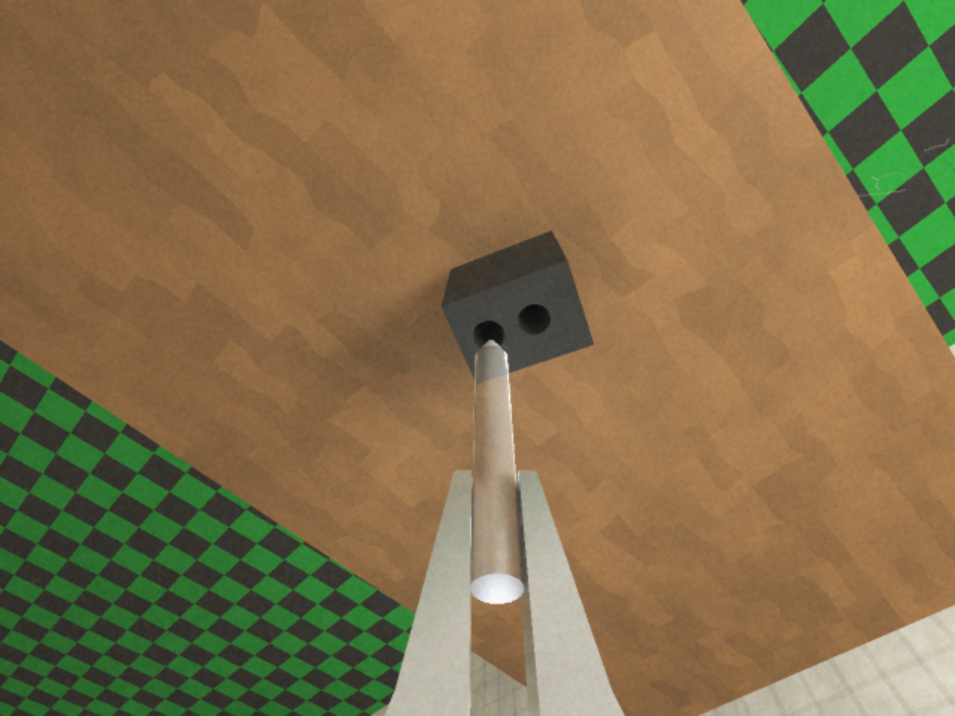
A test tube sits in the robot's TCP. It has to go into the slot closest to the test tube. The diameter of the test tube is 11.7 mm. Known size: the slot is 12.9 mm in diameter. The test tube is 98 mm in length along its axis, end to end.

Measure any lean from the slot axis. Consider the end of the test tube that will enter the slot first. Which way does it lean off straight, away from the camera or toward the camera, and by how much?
Toward the camera, 8°
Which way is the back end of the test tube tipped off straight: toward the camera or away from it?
The back end is tipped away from the camera.
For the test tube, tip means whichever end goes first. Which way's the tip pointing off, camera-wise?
Toward the camera.
